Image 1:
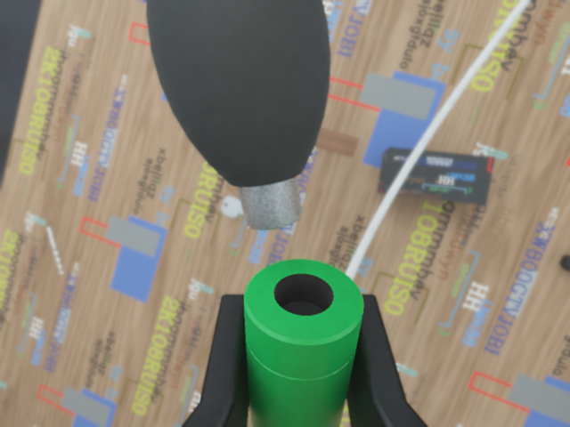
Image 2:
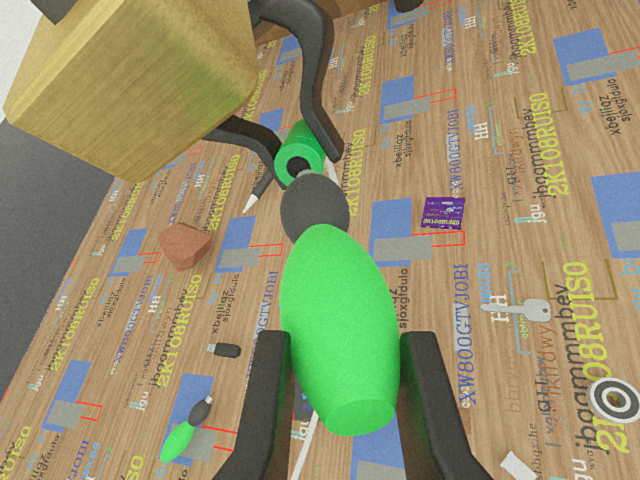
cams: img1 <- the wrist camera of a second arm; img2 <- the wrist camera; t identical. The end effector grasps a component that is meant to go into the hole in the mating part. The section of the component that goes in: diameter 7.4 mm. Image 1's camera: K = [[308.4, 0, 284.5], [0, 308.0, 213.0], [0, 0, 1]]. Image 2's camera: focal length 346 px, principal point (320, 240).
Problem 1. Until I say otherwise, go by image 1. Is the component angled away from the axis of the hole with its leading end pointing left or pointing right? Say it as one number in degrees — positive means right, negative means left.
11

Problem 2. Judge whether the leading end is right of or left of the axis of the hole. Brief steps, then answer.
Leading end at (274, 218), hole at (303, 292)
Gap along the axis ≈ 10.8 mm
Pushed straight in, it lands at (273, 283)
Its miss has a component of 30.4 px left
Scale that way ≈ 7.04 px/mm
Offset = 30.4 / 7.04 = 4.3 mm
Final answer: Left

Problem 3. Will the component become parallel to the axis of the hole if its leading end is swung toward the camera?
No

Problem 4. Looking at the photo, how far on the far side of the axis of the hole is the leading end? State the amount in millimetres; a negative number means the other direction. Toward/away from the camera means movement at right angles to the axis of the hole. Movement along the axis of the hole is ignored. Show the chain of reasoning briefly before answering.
Image 1: leading end at (274, 218), hole at (303, 292)
Image 2: leading end at (307, 180), hole at (298, 167)
Let g be the gap along the axis, d the offset away from image 1's camera, and s the offset to the right in image 1
s ≈ -4.3 mm
In image 1 it looks 8.9 mm out along the axis: 0.74 g + 0.68 d + 0.04 s = 8.9
In image 2 it looks 3.9 mm across the axis (right is positive): 0.79 d - 0.61 s = 3.9
Solving: g = 10.8 mm, d = 1.6 mm
Final answer: 1.6

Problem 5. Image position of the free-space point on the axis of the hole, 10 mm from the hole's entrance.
(307, 232)

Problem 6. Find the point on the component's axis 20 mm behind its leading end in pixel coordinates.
(241, 44)

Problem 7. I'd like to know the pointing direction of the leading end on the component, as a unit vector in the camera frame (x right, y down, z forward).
[0.16, 0.92, 0.35]

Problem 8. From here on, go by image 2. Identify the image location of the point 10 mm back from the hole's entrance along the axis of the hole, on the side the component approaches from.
(293, 181)

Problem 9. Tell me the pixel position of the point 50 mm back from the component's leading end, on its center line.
(333, 296)

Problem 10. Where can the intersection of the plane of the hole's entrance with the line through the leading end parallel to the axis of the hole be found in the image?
(311, 165)

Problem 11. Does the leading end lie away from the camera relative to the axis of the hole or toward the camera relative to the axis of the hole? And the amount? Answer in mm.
Toward, 2.3 mm

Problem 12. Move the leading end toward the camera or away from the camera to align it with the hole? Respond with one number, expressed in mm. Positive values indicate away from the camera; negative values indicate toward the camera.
2.3
